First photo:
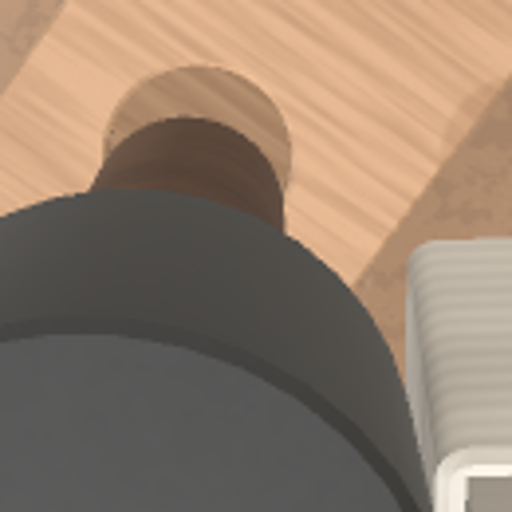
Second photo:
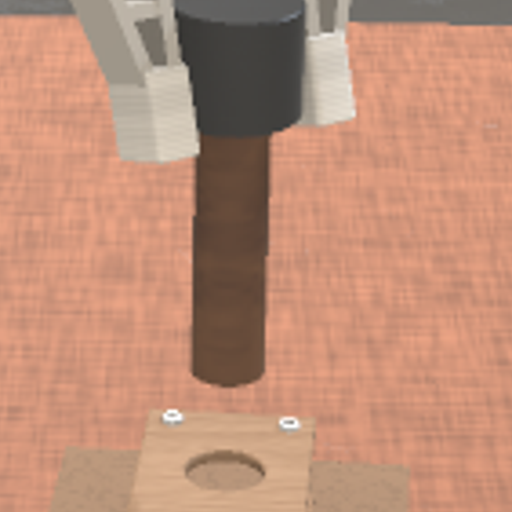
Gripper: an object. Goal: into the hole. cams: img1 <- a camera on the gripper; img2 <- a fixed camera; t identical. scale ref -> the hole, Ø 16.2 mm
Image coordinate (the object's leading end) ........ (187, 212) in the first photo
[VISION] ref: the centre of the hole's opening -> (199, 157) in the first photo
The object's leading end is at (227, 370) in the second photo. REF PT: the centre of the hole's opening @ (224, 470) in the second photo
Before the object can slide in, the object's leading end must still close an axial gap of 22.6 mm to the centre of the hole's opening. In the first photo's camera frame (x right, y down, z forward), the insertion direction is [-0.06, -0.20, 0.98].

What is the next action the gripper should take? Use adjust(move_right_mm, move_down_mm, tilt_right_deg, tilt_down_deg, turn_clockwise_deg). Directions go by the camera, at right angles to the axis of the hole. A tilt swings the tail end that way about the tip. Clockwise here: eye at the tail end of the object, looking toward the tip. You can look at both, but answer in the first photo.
adjust(0.0, 0.0, 0, 0, 0)
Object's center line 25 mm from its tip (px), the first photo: (169, 298)
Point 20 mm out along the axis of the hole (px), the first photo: (189, 205)
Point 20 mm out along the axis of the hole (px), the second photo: (227, 382)
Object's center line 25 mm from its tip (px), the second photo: (230, 254)
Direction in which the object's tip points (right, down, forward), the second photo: [-0.03, 0.87, 0.49]
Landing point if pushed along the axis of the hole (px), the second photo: (225, 470)
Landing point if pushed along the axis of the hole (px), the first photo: (199, 157)
